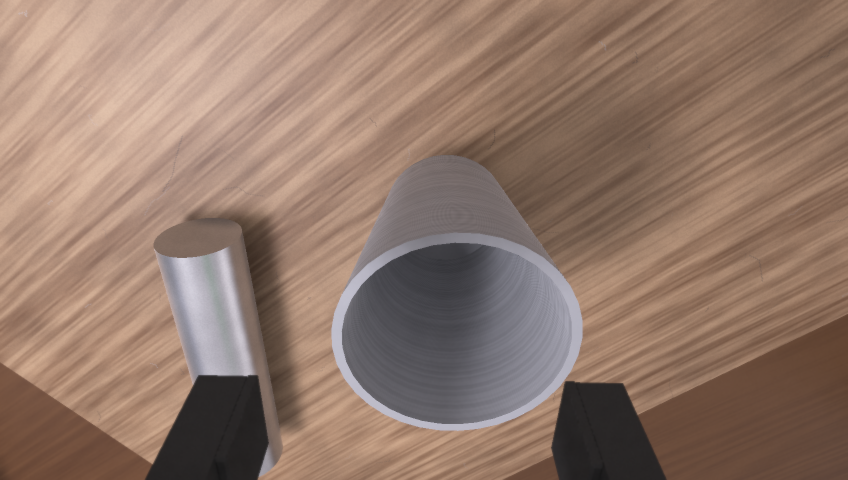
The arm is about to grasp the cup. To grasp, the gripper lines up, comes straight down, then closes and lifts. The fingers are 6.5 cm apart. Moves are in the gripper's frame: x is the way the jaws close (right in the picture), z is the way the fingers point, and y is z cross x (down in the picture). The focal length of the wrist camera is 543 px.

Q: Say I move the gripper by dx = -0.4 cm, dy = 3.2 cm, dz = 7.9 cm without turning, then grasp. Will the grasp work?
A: Yes.
